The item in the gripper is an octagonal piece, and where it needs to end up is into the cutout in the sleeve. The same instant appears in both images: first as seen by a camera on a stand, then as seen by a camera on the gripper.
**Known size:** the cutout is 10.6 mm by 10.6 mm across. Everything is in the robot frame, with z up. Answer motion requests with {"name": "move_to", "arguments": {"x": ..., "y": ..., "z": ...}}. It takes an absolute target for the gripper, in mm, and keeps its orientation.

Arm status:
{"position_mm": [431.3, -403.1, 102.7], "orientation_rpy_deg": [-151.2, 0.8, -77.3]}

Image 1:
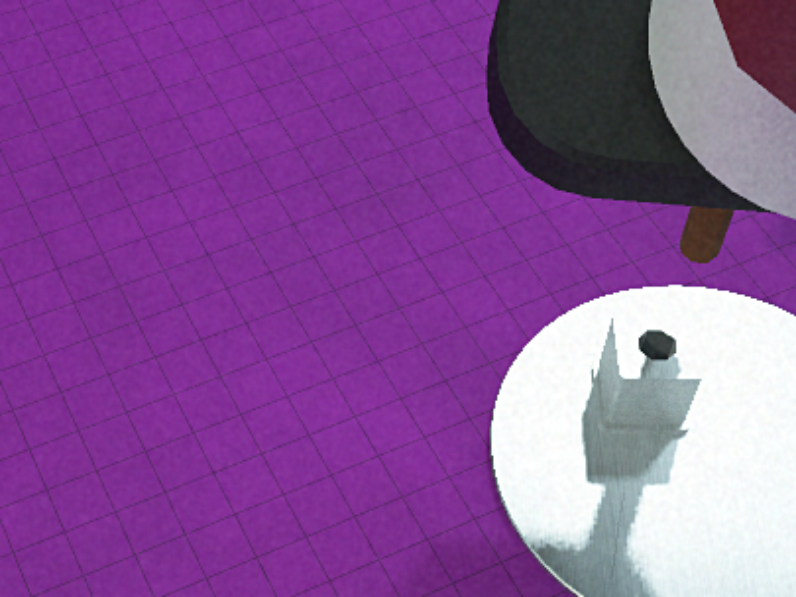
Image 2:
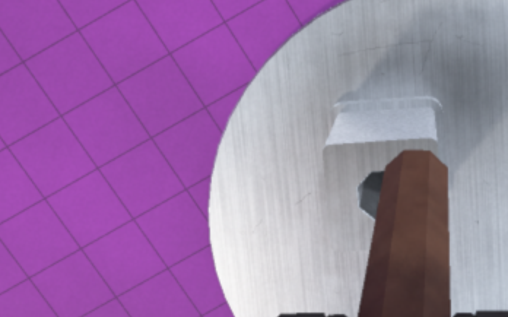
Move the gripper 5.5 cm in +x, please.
{"name": "move_to", "arguments": {"x": 486.3, "y": -403.1, "z": 102.7}}
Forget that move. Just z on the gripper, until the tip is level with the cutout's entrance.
{"name": "move_to", "arguments": {"x": 431.3, "y": -403.1, "z": 76.2}}
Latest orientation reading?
[-151.2, 0.8, -77.3]
